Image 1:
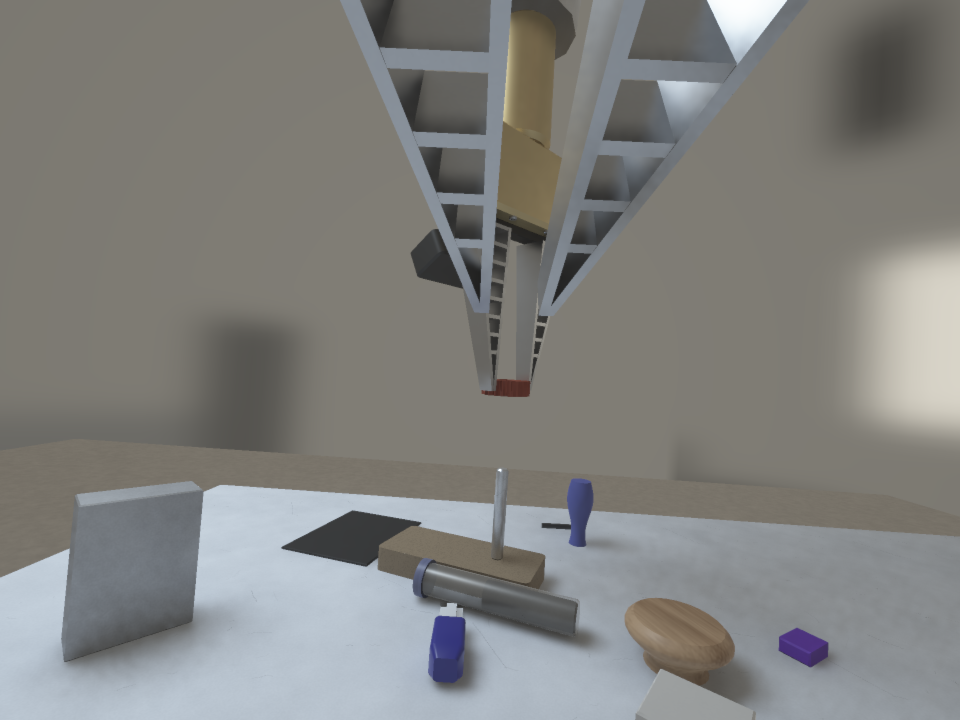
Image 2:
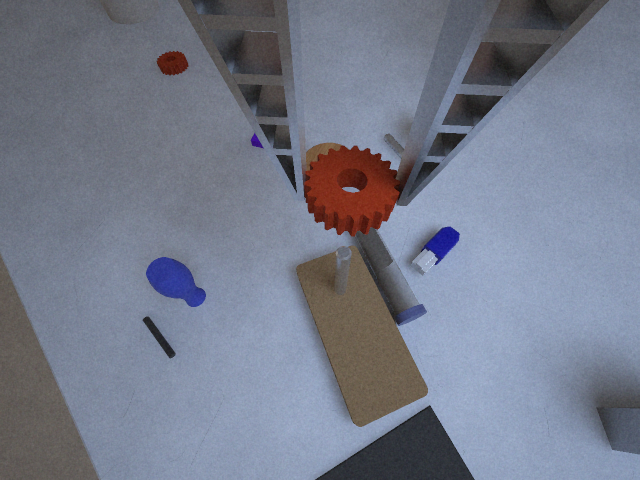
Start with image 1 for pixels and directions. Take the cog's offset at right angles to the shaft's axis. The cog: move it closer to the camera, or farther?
Closer

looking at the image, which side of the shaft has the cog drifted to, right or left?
left

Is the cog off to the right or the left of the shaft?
It's off to the left.

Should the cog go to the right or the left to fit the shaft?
It should go to the right.
